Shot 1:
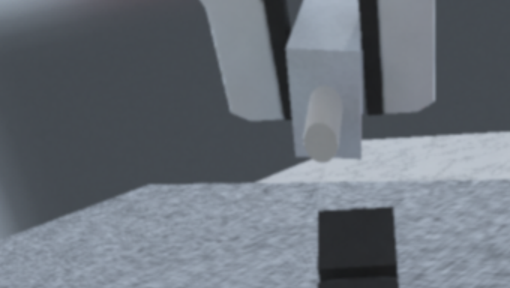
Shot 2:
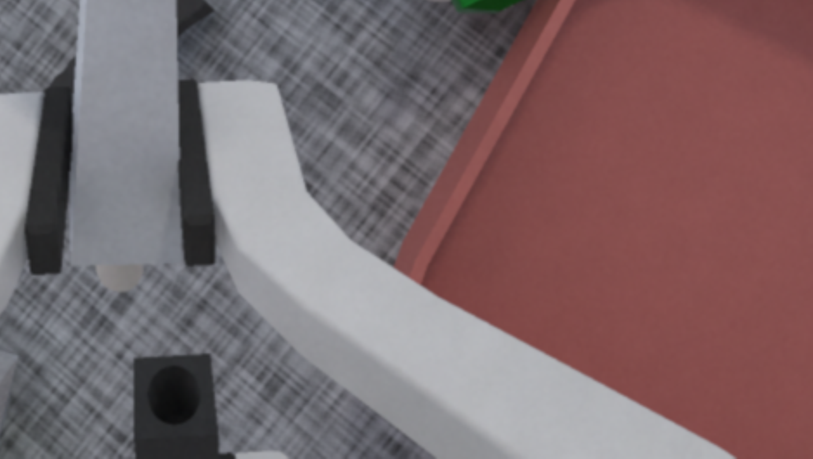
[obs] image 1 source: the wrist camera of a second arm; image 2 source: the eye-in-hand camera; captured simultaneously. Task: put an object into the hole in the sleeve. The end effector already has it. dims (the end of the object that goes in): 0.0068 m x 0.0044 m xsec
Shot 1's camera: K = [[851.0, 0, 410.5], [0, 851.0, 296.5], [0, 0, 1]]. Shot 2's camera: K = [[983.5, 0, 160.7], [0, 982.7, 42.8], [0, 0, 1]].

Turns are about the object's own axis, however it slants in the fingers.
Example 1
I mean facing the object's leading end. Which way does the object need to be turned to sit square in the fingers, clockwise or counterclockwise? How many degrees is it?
Counterclockwise, 3 degrees
